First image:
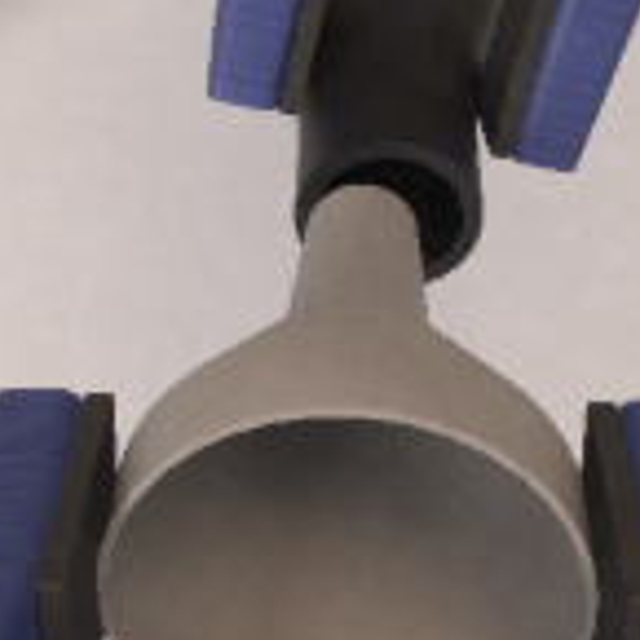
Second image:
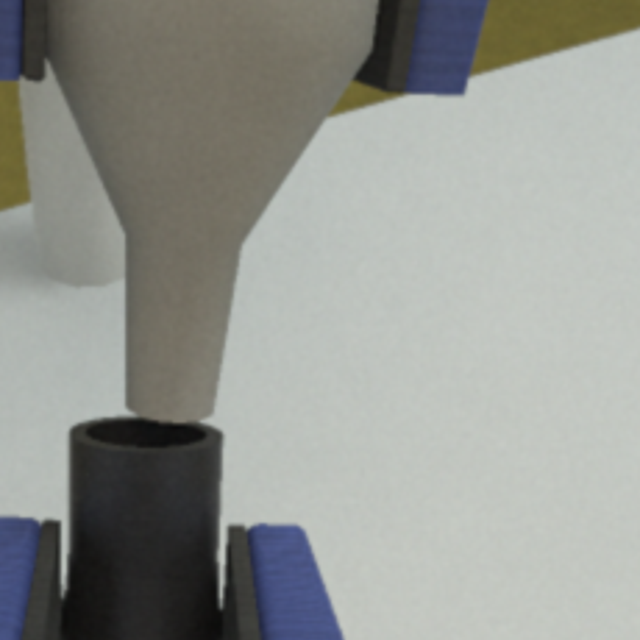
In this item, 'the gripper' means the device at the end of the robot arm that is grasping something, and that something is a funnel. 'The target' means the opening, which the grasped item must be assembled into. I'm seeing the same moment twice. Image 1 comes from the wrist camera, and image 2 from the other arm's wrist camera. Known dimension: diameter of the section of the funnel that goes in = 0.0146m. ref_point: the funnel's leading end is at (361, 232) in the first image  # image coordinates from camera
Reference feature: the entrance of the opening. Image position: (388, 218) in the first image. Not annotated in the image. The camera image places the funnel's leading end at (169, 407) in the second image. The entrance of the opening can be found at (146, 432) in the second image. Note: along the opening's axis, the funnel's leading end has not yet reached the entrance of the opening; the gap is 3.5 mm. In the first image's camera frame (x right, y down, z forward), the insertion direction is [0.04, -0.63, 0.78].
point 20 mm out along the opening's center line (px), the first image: (390, 343)
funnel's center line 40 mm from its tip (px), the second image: (196, 89)
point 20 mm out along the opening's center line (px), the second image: (149, 280)
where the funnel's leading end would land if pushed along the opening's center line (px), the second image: (168, 433)
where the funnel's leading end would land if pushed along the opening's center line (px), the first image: (362, 212)

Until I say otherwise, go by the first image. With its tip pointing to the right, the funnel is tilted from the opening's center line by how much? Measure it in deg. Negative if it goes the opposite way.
1.2

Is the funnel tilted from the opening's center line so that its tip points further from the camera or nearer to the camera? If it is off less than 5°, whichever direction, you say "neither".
further

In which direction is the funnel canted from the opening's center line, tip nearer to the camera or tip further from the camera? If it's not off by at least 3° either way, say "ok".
further
